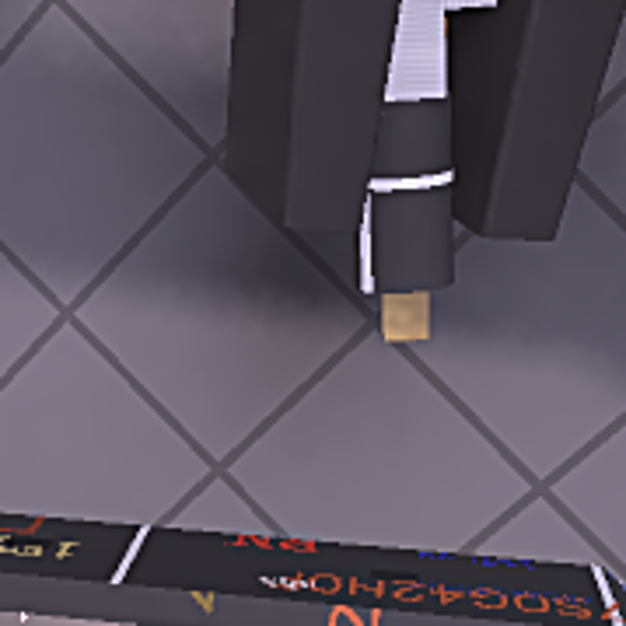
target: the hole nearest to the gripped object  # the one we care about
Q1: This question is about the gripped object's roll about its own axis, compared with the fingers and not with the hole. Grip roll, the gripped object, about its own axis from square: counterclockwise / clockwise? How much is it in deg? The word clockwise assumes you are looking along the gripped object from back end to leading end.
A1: Can't tell exactly from this view: somewhere between 35.0 degrees clockwise and 3.0 degrees counterclockwise. A closer look or another angle would help.
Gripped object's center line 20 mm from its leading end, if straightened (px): (424,90)
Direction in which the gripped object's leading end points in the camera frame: [0.10, 0.93, 0.35]
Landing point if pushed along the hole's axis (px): (390,548)

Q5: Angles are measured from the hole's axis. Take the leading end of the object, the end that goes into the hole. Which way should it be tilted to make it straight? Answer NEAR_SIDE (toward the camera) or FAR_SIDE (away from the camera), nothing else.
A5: NEAR_SIDE

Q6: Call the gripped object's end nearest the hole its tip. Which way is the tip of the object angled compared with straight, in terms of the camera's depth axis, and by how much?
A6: Away from the camera, 8.4°

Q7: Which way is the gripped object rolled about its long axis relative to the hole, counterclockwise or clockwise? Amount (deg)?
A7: Hard to tell from this view: probably between 15.0 degrees clockwise and 22.0 degrees counterclockwise. I'd look again from closer, or from another side.
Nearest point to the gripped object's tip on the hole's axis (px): (410,353)
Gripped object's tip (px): (406,336)

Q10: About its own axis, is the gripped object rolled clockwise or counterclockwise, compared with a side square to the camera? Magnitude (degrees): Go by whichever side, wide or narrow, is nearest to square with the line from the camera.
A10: Can't tell exactly from this view: probably between 7.0 degrees clockwise and 30.0 degrees counterclockwise. A closer look or another angle would help.

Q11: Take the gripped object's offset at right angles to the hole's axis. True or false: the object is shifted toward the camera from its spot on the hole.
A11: False

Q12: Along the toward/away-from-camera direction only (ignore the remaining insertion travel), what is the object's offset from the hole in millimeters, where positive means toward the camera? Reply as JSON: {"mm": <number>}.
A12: {"mm": -6.3}

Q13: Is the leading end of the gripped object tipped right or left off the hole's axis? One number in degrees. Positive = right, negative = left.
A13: +5.7

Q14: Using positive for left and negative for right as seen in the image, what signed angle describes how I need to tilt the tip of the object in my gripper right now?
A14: 5.7°
